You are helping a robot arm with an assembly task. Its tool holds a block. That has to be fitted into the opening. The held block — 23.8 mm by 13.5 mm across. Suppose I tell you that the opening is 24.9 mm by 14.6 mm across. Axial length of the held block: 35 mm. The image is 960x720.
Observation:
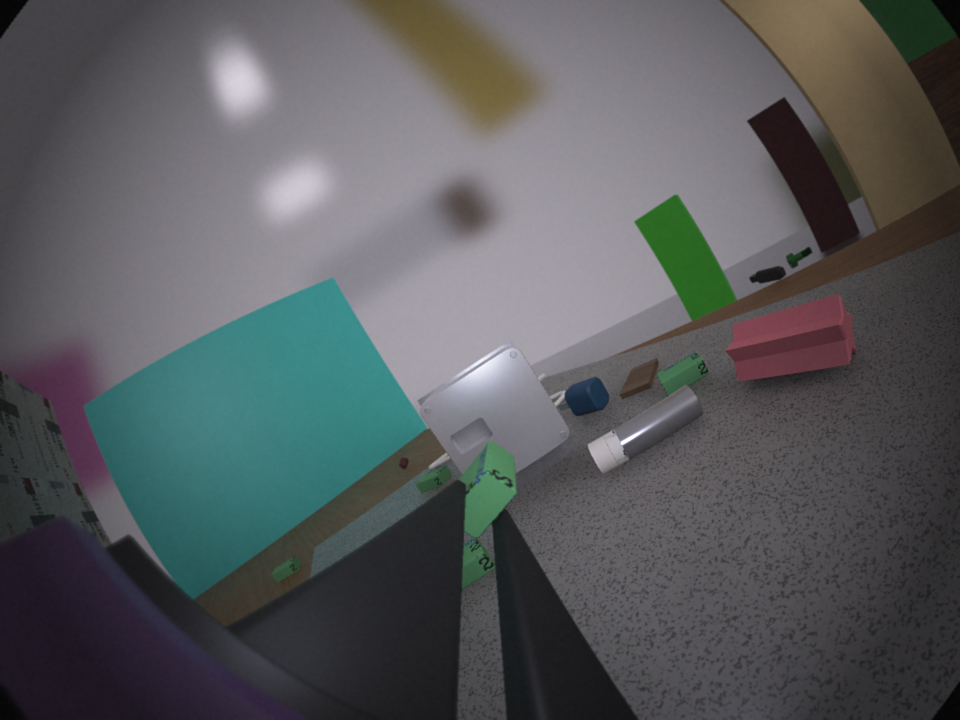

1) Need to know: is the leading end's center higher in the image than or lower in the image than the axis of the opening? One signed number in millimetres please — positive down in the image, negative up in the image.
-4.3
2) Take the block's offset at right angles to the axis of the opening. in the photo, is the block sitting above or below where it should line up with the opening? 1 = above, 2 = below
1
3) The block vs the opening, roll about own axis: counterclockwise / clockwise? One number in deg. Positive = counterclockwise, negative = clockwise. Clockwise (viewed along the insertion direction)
22
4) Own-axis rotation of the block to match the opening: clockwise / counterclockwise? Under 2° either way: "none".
clockwise
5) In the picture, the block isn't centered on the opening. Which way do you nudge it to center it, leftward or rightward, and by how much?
Leftward, 5.2 mm
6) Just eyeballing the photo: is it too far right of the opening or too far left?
It's too far right.
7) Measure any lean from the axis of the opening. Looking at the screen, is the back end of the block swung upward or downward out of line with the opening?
downward
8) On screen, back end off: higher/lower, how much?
Lower, 3°
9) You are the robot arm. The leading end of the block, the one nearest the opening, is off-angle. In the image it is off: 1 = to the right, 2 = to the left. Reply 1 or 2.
1
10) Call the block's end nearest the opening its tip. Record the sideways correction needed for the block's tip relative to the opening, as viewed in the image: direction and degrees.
Left, 6°
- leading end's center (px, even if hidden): [486, 469]
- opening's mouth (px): [471, 436]
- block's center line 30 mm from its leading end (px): [482, 500]
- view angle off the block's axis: 22°
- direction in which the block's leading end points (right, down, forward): [0.07, -0.07, 1.00]
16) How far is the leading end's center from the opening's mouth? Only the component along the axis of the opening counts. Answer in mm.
Hard to tell from nearly end-on: probably 64 to 89 mm. A look from the side would settle it.
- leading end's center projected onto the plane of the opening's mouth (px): [479, 429]
